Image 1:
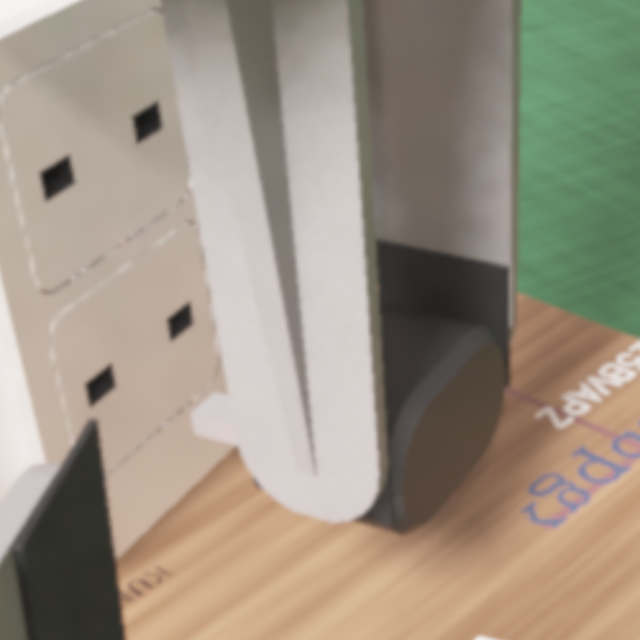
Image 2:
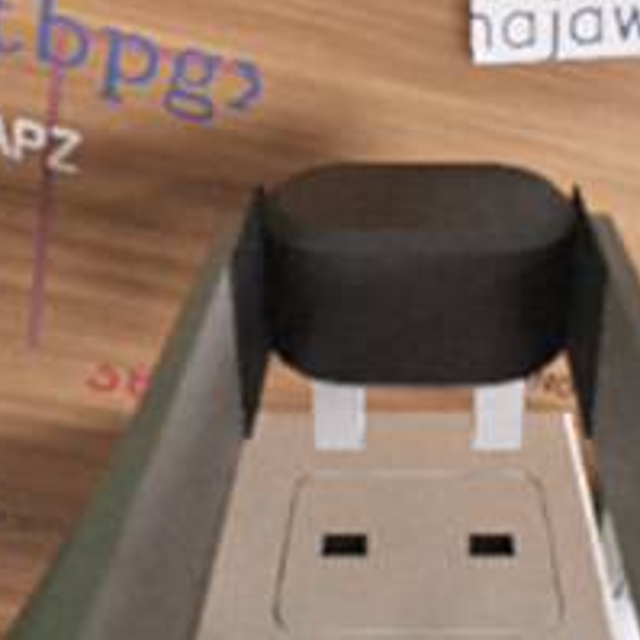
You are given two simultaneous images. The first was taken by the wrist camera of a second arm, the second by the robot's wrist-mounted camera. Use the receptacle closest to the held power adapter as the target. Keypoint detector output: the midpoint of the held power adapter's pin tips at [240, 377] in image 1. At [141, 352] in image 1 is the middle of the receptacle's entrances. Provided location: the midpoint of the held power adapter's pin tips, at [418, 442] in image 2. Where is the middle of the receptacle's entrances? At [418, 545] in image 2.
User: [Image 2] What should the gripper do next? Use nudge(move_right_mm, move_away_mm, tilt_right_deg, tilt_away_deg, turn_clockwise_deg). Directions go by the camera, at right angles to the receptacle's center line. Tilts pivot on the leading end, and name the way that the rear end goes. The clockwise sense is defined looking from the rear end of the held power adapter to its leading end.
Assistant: nudge(0.0, 0.0, 0, 0, 0)
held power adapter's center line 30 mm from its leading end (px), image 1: [406, 419]
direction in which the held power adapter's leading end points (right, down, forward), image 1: [-0.91, -0.24, 0.35]
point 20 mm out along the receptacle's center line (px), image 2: [418, 438]
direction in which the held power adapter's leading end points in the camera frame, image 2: [0.00, 0.89, 0.45]
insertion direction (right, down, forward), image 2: [0.00, 0.89, 0.45]
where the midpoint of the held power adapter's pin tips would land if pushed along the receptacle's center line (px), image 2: [418, 545]
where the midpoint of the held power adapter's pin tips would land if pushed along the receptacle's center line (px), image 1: [141, 352]
